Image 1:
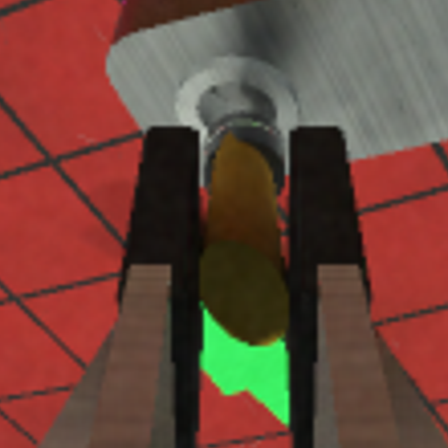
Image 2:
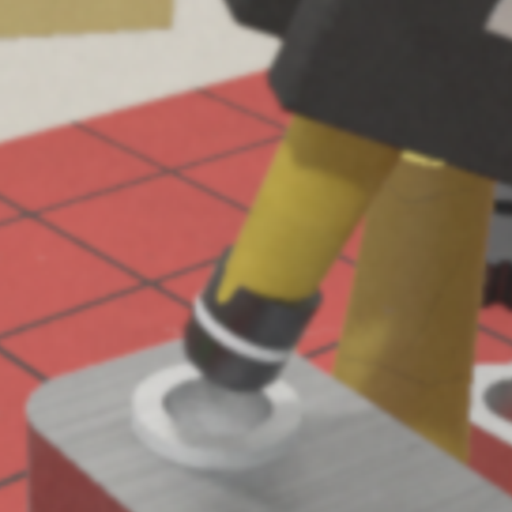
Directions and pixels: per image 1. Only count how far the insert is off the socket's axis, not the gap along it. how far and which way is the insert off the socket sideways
1.6 mm right
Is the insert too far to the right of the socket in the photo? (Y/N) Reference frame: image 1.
Y
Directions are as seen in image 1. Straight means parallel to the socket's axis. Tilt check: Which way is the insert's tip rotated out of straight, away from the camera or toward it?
The tip is rotated 21° away from the camera.
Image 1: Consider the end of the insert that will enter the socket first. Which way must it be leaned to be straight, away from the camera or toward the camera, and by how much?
Toward the camera, 21°
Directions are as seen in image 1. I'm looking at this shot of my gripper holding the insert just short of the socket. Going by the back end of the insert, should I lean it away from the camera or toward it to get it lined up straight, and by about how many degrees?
Away from the camera, 21°
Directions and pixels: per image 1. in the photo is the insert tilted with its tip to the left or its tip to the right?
left
